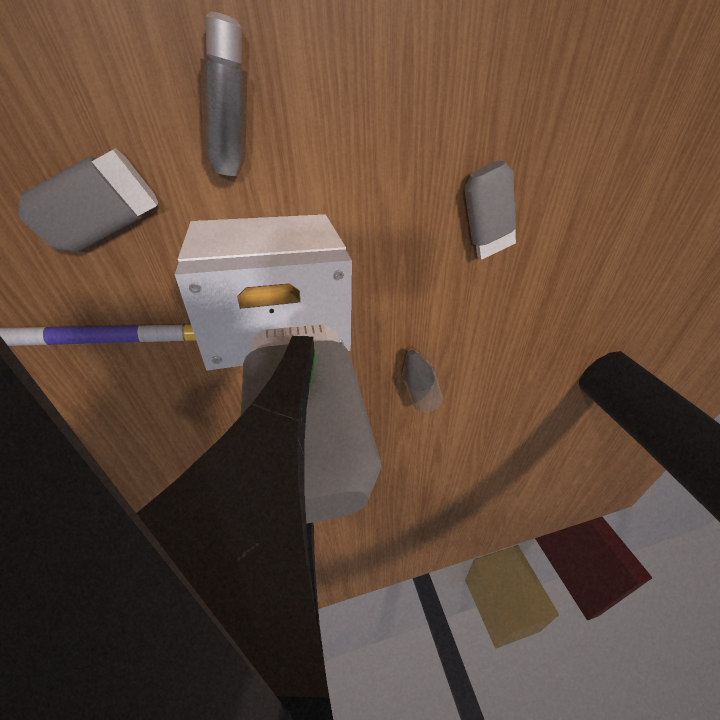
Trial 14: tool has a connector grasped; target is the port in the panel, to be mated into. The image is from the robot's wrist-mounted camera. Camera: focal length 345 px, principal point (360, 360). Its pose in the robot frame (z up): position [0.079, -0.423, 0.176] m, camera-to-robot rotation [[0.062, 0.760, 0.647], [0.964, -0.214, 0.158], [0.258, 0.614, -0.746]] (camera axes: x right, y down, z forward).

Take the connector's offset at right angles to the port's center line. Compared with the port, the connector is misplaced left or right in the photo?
Right
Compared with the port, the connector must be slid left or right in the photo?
Left
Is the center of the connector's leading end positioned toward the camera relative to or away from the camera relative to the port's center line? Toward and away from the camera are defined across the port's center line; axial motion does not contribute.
toward
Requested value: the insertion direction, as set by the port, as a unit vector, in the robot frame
[0.00, 0.00, -1.00]
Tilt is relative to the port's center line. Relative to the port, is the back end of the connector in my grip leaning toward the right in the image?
No
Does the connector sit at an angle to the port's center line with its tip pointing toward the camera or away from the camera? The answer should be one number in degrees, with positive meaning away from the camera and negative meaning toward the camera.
-3
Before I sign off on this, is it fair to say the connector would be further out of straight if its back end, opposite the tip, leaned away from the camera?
Yes
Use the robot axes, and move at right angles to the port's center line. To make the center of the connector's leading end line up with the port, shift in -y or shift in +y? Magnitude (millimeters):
-y, 6.8 mm
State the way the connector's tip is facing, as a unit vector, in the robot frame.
[-0.05, 0.05, -1.00]
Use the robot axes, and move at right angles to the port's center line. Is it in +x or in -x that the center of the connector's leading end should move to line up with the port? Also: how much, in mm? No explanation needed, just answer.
+x, 11.4 mm
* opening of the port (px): (269, 295)
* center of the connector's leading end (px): (294, 338)
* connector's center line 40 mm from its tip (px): (310, 462)
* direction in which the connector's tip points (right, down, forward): [-0.21, -0.66, 0.72]
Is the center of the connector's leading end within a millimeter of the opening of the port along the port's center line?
no
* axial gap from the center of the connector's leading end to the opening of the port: 48.9 mm
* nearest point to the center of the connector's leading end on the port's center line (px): (279, 373)
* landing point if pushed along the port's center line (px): (280, 266)
